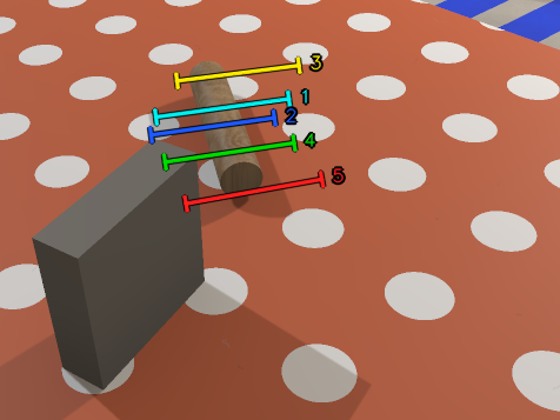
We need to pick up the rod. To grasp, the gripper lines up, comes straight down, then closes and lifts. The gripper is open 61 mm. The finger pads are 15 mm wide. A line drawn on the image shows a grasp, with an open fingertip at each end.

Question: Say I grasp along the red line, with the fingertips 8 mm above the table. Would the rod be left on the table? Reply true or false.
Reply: true
